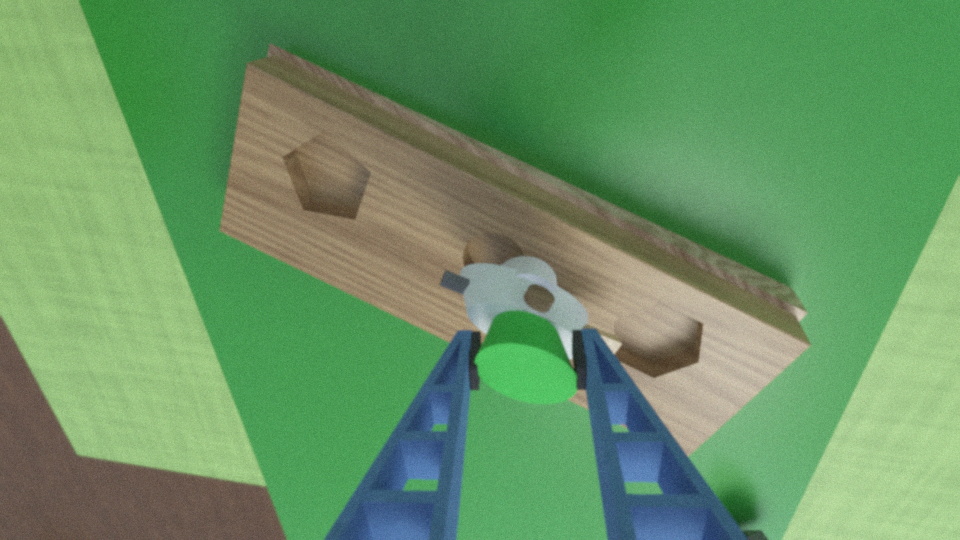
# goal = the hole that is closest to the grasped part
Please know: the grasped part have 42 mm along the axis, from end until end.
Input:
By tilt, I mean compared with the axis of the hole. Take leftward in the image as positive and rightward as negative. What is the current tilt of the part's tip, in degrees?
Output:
8°
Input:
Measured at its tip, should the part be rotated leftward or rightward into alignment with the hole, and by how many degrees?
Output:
Rightward, 8°
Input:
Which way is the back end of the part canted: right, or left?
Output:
It's canted right.
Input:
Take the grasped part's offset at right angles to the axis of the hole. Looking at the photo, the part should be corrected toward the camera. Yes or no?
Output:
Yes
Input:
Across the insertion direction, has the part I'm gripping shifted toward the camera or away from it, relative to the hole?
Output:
It has shifted away from the camera.
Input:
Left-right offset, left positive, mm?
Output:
-11 mm
